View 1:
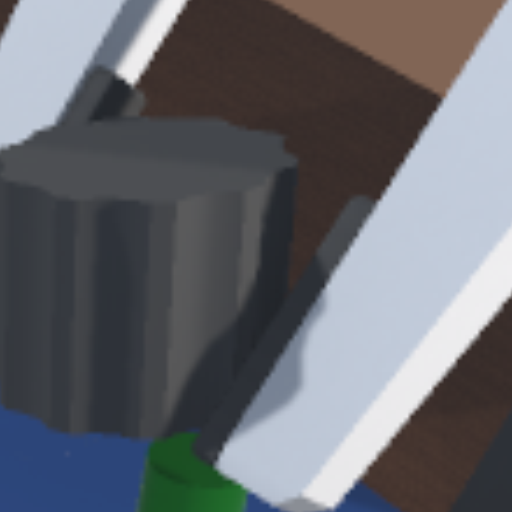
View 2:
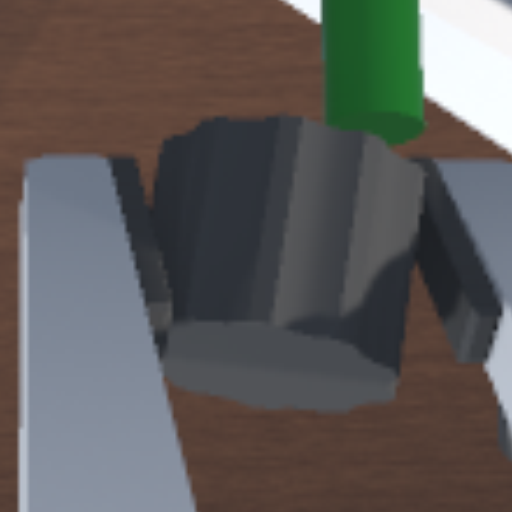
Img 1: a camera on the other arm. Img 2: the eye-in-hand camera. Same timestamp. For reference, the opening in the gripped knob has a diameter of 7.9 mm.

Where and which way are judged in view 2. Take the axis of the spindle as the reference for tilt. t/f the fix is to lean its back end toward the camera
false
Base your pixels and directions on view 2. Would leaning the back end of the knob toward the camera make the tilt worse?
Yes
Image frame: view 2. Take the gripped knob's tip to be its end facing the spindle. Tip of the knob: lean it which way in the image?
Left
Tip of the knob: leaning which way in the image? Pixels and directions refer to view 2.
Right
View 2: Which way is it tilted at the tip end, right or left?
right
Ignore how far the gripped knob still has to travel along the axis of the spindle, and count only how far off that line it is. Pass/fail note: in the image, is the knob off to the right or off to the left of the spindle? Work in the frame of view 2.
Off to the left
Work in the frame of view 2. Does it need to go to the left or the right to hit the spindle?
right
